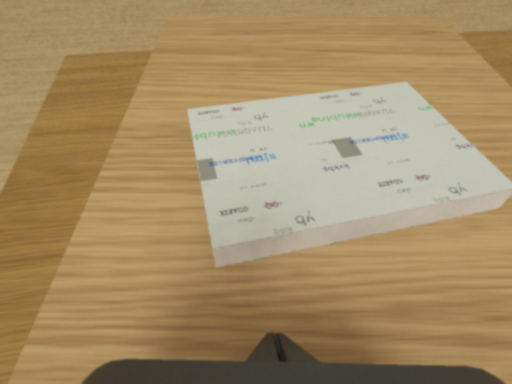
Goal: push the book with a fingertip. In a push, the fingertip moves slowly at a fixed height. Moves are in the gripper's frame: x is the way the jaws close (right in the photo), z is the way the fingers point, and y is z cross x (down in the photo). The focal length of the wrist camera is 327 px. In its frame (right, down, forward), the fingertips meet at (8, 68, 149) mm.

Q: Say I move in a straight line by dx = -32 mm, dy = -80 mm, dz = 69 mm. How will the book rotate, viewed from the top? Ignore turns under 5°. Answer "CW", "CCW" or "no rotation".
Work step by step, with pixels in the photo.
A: The push goes from (274, 340) to (222, 175).
In the photo, it goes mostly up.
The center of mass is at (331, 155). Projected to the push's height, it's at (329, 161).
The push's line passes left of the center of mass.
Pushing up, left of the center of mass, turns it clockwise.
Answer: CW
